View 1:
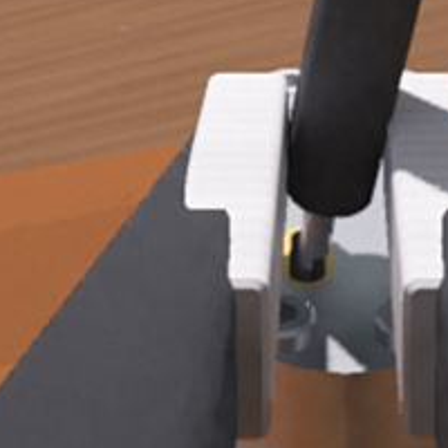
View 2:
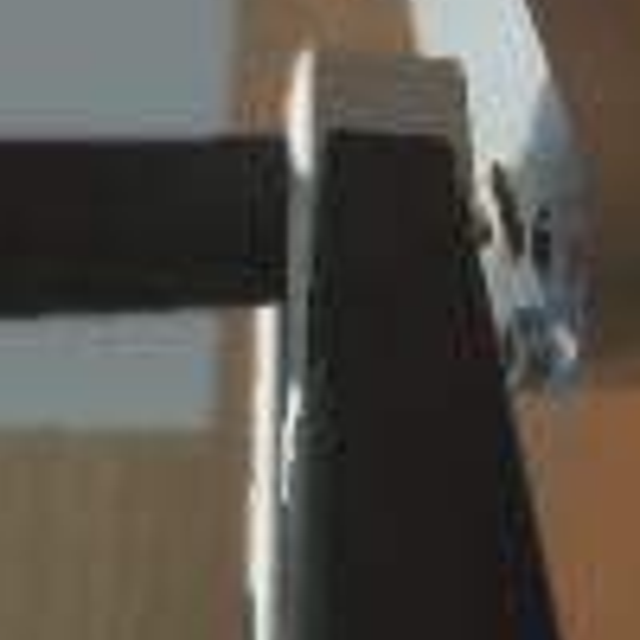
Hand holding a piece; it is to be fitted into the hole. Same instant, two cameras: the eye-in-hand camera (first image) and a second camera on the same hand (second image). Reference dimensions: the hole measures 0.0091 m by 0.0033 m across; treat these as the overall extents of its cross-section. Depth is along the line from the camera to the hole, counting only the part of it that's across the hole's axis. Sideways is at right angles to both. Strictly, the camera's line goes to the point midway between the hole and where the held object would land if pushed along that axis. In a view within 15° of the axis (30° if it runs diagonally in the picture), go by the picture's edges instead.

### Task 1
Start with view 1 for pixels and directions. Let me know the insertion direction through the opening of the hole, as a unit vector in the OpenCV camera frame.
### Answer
[0.00, 0.92, 0.39]

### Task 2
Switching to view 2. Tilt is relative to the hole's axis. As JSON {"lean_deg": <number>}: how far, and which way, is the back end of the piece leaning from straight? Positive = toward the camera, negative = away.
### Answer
{"lean_deg": 16}

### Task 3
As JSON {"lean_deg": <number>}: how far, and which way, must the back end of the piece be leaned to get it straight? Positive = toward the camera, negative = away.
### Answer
{"lean_deg": -16}

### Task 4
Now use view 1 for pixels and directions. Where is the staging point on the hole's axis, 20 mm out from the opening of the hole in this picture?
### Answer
(306, 49)

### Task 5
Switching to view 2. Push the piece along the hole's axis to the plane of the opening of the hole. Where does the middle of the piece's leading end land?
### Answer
(508, 202)

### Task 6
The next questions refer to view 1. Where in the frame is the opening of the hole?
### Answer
(307, 255)

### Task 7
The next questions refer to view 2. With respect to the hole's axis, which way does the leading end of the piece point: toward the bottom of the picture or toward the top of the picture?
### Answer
up

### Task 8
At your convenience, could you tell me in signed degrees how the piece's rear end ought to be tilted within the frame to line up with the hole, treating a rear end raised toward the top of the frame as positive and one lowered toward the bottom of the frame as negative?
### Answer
+3°

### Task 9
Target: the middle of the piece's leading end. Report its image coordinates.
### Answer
(469, 203)

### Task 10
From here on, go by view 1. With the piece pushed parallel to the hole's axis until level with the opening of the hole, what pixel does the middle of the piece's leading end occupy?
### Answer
(315, 255)

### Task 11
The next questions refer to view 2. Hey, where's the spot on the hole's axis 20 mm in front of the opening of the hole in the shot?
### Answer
(227, 215)

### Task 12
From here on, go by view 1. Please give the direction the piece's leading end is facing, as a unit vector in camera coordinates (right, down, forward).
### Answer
[-0.17, 0.80, 0.57]

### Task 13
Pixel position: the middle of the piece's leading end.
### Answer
(315, 227)

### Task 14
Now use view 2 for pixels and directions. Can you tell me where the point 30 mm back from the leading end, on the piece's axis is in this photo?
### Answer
(68, 226)

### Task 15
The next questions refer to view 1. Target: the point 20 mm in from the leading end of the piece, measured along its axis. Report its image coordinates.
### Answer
(355, 48)

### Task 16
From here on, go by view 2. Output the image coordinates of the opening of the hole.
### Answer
(506, 208)
